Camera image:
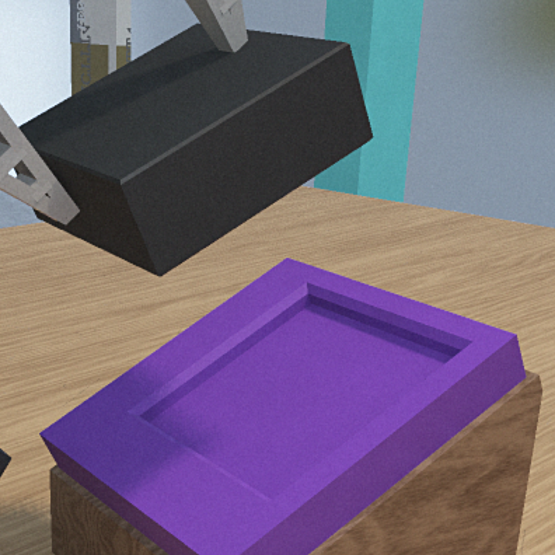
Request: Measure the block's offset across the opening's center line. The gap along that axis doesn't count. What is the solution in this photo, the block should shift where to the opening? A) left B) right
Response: B

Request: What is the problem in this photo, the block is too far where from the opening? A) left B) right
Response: A

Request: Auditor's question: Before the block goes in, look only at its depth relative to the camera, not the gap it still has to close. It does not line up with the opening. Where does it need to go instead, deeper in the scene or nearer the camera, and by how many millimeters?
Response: Nearer the camera, 6.7 mm

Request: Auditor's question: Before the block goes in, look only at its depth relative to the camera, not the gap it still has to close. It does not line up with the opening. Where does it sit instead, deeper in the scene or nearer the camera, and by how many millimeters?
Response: Deeper in the scene, 6.7 mm
